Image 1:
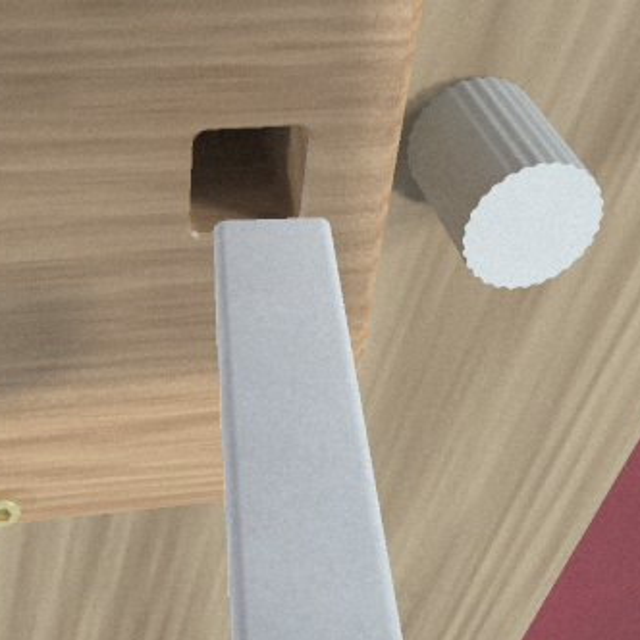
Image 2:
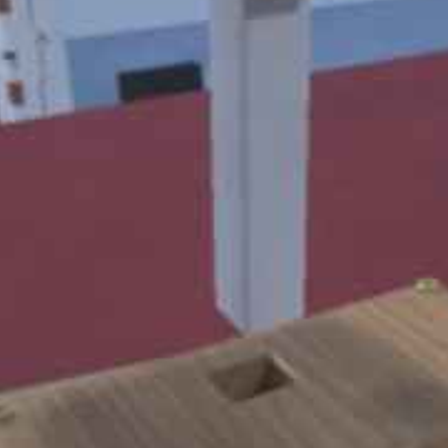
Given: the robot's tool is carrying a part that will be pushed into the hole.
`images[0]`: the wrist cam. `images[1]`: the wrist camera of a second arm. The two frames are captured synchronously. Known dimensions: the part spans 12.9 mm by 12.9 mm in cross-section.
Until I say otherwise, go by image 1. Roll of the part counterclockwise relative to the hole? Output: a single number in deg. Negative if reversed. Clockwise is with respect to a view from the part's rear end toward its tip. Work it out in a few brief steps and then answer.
Across its tip, its midline runs from (220, 266) to (321, 262)
Matched to the hole, that would run from (220, 262) to (321, 266)
So it's rolled about 4° counterclockwise
Answer: 4
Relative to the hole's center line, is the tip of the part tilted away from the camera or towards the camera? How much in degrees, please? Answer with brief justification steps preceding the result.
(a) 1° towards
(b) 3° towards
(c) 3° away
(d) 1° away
If it were straight, the part would be seen about 37° from end-on
It's seen about 34° from end-on
Its rear end leans 37 - 34 = 3° towards the camera, so its tip points away from the camera
Answer: c
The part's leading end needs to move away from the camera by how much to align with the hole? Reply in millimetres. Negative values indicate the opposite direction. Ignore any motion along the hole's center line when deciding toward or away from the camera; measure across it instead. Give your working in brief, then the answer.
Image 1: tip at (271, 264), hole at (248, 183)
Image 2: tip at (259, 313), hole at (251, 376)
Let g be the gap along the axis, d the offset away from image 1's camera, and s the offset to the right in image 1
s ≈ -1.2 mm
In image 1 it looks 9.3 mm out along the axis: 0.55 g + 0.83 d + 0.01 s = 9.3
In image 2 it looks 12.0 mm out along the axis: 0.88 g + 0.34 d + 0.34 s = 12.0
Solving: g = 13.1 mm, d = 2.5 mm
Answer: -2.5
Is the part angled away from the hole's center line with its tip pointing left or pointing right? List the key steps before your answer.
Tip at (271, 264)
50 mm back along its center line: (306, 600)
If it were straight, that would be at (405, 596)
The difference has a component of 92.1 px left
At about 11.81 px/mm, that's 92.1 / 11.81 = 7.8 mm
Its rear end leans asin(7.8 / 50) = 9° that way, so its tip points right
Answer: right
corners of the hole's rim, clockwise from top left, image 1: (193, 132), (311, 127), (299, 229), (189, 236)
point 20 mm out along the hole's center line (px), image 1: (288, 278)
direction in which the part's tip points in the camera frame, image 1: [-0.04, -0.69, 0.73]
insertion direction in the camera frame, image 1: [-0.21, -0.68, 0.70]
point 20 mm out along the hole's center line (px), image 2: (243, 284)
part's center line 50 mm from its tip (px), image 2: (259, 73)
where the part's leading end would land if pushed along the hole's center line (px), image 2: (264, 372)
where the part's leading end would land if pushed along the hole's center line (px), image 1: (246, 203)
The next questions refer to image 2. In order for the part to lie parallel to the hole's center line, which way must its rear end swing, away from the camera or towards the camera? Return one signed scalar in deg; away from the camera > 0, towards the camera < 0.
9
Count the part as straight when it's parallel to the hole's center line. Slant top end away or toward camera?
away
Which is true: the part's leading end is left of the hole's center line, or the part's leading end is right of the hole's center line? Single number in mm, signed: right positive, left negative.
2.6
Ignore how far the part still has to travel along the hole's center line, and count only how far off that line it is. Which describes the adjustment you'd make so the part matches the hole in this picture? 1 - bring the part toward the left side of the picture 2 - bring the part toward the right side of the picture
1
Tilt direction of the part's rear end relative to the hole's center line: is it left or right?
right
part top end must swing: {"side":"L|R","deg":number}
{"side":"L","deg":4}
